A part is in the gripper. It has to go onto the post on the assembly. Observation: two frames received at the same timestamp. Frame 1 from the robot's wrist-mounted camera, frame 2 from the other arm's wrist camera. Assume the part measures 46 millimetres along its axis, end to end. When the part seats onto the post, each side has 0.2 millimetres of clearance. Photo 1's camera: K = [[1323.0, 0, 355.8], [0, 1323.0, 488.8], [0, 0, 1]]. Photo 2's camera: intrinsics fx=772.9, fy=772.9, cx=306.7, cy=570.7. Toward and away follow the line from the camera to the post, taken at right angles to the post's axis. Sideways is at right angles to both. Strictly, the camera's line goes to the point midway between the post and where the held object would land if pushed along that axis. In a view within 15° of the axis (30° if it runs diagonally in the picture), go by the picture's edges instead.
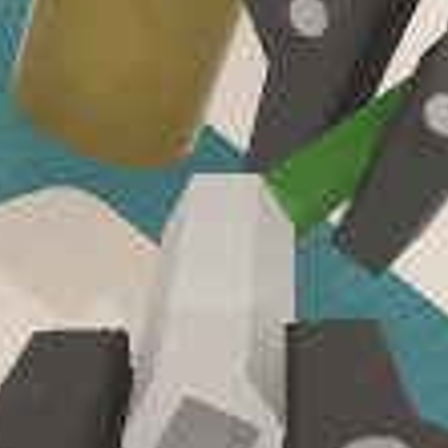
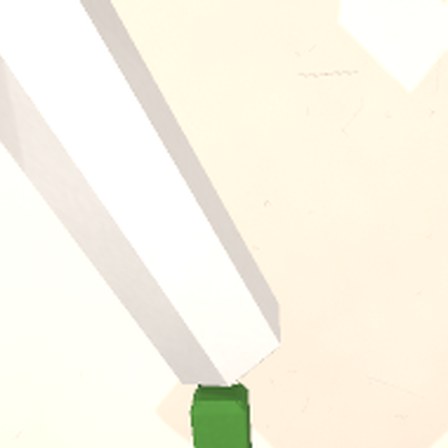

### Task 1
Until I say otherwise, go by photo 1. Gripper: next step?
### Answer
Tilt the part's tail end 16° toward the top of the picture and 23° further from the camera, pivoting on its leading end. Roll it 2° anticlockwise, as seen from its tail end. Shift the part 1.7 mm toward the bottom of the picture and 0.8 mm nearer to the camera. Then push it straight on.
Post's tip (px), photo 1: (268, 217)
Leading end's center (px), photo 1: (229, 226)
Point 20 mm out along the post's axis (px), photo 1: (170, 290)
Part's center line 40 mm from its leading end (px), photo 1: (209, 407)
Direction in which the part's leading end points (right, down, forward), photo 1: [-0.04, -0.54, 0.84]
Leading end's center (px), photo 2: (232, 346)
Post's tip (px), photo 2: (219, 392)
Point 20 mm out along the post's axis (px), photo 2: (202, 204)
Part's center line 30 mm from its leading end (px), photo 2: (54, 72)
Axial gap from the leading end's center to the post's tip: 5.4 mm
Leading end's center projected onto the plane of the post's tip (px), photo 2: (235, 391)
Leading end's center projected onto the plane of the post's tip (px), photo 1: (254, 208)
